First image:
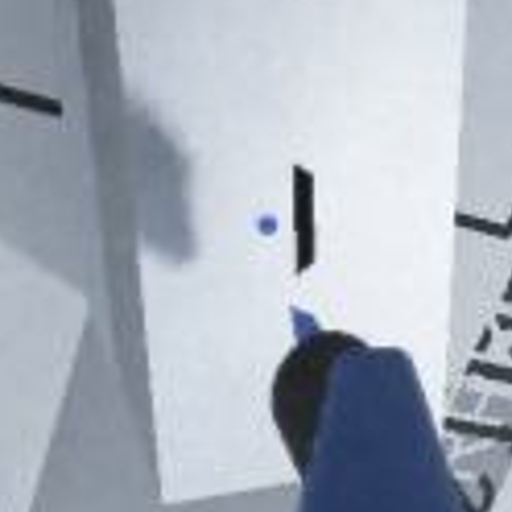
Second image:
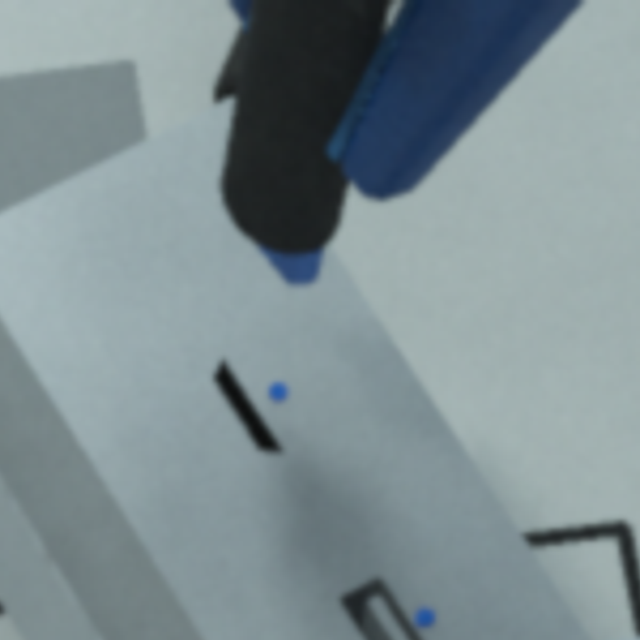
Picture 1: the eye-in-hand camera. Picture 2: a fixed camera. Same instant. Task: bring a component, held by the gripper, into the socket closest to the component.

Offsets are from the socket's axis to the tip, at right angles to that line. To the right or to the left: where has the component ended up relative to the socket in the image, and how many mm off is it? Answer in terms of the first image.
To the left, 4.8 mm

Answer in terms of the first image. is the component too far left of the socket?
yes

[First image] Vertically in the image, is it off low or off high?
Low

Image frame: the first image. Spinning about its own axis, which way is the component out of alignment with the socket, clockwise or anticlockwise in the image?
It's out anticlockwise.
